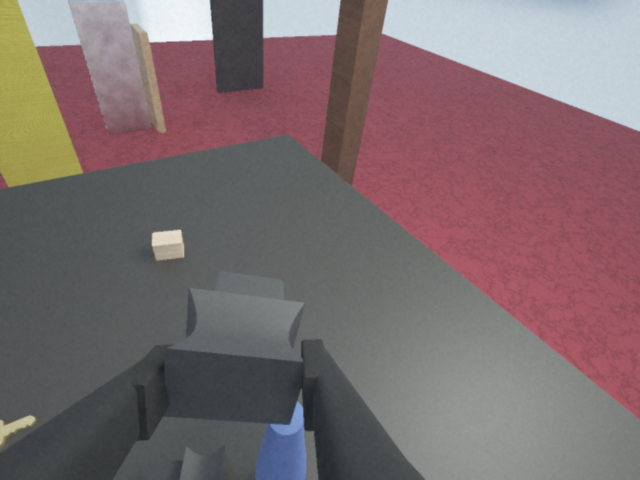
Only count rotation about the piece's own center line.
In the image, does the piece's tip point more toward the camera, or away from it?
away

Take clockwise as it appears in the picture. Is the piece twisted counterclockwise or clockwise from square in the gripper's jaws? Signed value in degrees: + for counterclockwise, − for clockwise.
-11.5

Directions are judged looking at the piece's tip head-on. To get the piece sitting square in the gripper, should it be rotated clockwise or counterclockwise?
clockwise

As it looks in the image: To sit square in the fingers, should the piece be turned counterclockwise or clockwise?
counterclockwise

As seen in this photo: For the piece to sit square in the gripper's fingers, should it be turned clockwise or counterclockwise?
counterclockwise
